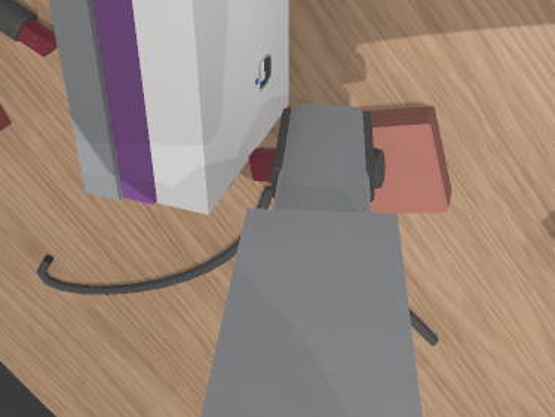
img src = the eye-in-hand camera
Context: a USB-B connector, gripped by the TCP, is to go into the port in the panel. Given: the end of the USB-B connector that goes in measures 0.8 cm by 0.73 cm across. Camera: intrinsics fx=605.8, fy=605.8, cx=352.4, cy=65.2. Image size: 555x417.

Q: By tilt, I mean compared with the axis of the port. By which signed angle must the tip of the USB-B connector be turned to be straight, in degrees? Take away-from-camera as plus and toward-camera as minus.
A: -6°
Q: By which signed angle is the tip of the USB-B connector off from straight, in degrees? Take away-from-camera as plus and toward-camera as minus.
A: +6°
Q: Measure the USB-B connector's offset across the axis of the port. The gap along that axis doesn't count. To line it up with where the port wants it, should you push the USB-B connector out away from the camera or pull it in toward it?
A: Push out
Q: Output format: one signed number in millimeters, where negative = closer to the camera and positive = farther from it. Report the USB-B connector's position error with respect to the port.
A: -4.1
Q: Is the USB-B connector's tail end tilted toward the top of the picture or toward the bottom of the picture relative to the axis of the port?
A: up
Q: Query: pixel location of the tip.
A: [255, 162]
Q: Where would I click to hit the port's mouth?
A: [265, 71]
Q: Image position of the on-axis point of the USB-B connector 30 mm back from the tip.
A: [355, 167]
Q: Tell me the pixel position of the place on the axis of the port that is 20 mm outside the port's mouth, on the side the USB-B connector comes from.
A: [329, 82]
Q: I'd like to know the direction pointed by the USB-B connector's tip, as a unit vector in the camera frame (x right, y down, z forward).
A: [-0.96, 0.00, 0.29]
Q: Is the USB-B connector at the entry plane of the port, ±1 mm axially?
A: no
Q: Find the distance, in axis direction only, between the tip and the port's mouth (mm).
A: 4.2 mm
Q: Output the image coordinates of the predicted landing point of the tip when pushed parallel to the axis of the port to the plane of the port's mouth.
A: [241, 159]
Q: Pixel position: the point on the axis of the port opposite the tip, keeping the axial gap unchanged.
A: [278, 73]
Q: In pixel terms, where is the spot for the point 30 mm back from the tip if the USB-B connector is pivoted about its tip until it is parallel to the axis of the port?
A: [356, 183]
